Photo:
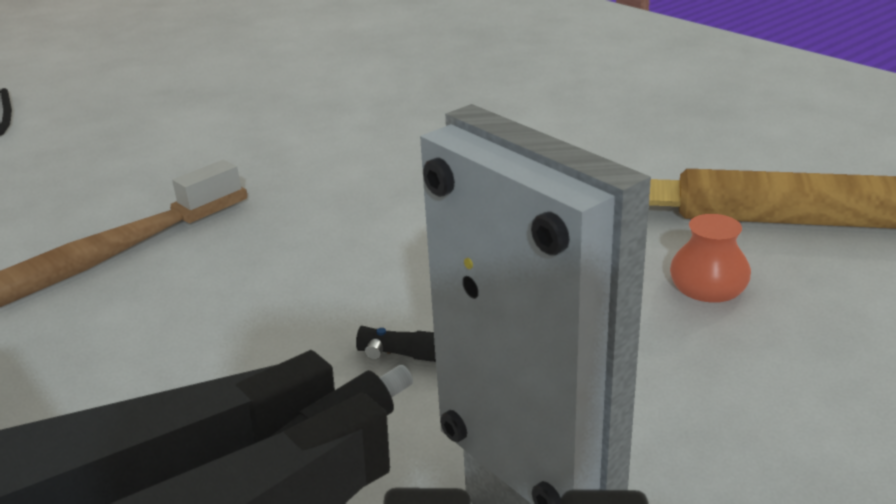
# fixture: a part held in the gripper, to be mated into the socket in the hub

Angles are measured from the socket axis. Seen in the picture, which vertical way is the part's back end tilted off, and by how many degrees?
Down, 3.4°

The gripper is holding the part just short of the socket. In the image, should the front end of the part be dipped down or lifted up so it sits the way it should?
down

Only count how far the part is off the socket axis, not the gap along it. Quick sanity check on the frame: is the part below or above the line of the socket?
Below
